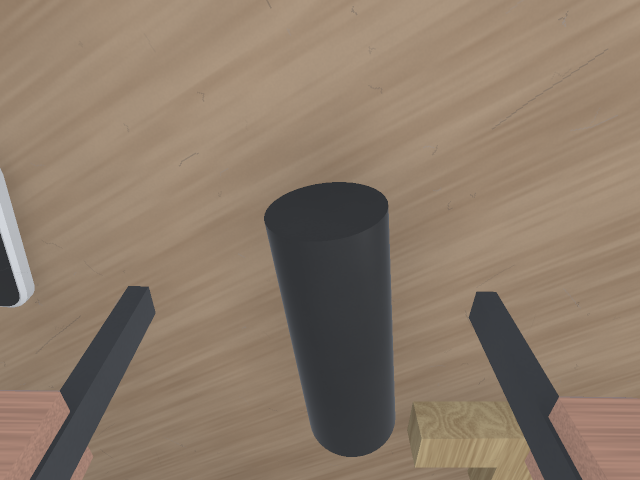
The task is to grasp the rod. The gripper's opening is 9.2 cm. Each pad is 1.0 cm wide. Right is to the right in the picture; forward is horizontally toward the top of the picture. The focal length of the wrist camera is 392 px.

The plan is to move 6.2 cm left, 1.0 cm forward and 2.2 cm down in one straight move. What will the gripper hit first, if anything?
The rod
